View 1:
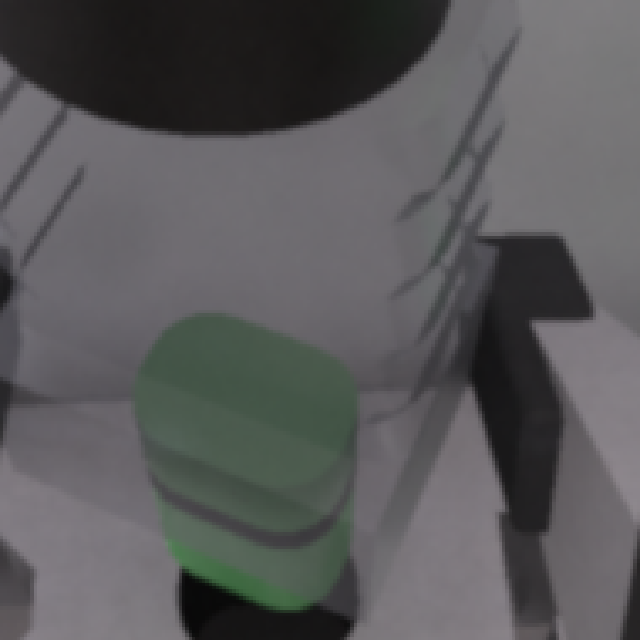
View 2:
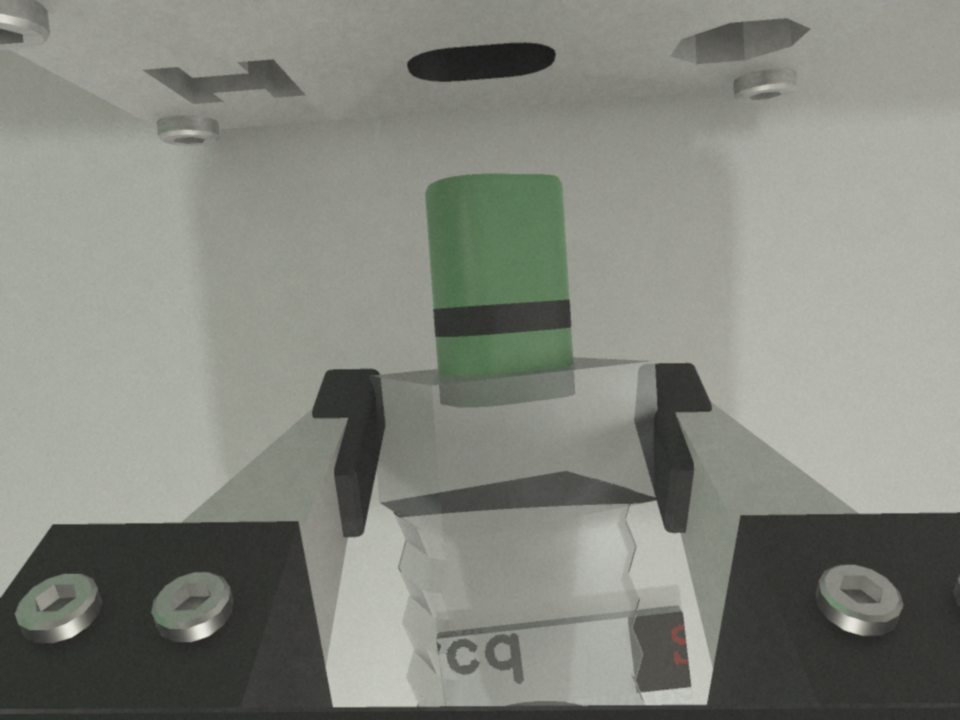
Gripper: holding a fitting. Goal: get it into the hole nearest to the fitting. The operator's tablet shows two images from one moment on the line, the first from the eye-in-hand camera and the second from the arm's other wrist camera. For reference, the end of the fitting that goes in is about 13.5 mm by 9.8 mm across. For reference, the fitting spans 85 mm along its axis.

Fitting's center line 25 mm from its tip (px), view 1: (241, 370)
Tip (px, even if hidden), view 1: (257, 533)
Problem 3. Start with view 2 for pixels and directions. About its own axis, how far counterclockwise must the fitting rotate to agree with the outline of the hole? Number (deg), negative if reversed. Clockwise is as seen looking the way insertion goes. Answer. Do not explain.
26
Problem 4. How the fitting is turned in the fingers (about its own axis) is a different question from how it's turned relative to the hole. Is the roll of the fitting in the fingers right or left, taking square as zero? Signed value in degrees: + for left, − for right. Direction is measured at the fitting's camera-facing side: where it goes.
-26
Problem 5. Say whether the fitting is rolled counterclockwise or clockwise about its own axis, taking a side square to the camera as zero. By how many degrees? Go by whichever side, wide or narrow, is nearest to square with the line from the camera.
Clockwise, 27°
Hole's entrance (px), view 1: (267, 591)
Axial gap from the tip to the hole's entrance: 12 mm
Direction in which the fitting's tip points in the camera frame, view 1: [0.08, 0.56, 0.82]
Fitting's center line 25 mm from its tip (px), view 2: (510, 430)
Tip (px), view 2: (493, 182)
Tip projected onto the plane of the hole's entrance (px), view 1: (262, 588)
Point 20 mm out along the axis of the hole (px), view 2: (495, 267)
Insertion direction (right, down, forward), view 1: [0.08, 0.56, 0.82]
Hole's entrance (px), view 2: (481, 63)
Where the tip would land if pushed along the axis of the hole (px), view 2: (485, 64)
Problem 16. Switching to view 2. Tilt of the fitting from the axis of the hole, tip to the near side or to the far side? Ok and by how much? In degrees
0°
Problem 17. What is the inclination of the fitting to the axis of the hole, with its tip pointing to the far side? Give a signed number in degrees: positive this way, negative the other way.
0
